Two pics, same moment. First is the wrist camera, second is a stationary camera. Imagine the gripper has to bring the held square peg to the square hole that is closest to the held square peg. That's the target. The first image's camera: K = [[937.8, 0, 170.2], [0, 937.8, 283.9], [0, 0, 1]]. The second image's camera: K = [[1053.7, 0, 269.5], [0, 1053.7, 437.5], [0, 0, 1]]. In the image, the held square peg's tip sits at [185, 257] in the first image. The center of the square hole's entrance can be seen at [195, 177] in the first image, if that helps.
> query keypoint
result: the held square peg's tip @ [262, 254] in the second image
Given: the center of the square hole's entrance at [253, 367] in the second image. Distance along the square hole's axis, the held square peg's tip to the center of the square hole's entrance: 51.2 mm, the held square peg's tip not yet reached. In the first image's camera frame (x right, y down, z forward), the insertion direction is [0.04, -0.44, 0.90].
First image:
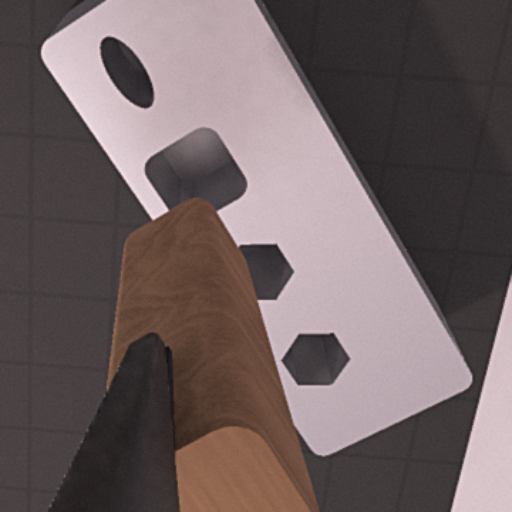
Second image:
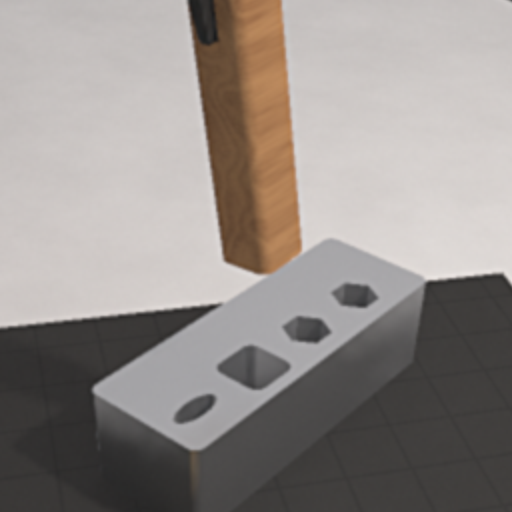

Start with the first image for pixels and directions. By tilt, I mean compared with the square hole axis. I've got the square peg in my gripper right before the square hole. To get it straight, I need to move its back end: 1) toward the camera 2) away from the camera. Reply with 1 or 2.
2
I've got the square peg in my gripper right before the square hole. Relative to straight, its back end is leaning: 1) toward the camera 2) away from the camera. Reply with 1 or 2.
1
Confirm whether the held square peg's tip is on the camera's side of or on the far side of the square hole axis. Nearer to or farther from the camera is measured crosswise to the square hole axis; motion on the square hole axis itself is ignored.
far side
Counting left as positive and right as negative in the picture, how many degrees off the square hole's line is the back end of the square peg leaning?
-2.5°
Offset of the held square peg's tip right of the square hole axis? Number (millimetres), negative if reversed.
-2
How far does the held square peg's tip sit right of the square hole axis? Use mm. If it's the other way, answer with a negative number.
-2
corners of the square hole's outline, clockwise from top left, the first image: [137, 164], [209, 120], [253, 190], [182, 231]
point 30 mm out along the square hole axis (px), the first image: [194, 218]
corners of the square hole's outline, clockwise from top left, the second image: [211, 368], [249, 342], [295, 365], [258, 393]
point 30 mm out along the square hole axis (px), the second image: [256, 302]
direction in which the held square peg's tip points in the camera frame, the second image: [0.09, 0.76, 0.65]
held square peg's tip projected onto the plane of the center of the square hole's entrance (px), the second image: [257, 369]
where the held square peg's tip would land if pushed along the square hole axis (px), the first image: [190, 181]
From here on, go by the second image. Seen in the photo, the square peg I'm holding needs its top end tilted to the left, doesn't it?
No
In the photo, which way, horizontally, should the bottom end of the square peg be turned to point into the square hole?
Left
